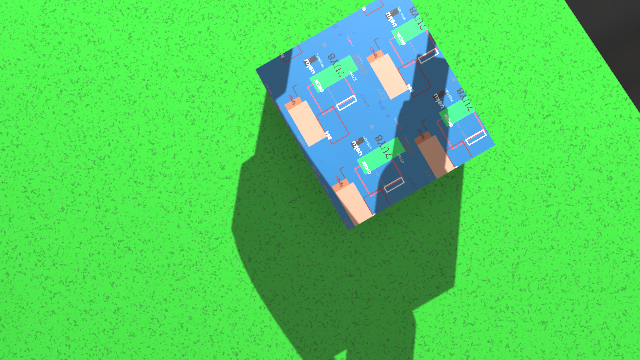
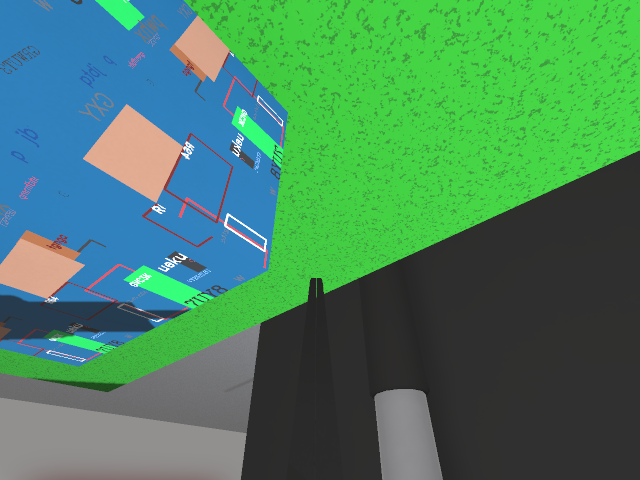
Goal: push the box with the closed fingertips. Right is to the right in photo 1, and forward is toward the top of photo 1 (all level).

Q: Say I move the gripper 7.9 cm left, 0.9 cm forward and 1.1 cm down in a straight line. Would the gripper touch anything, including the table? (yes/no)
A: no
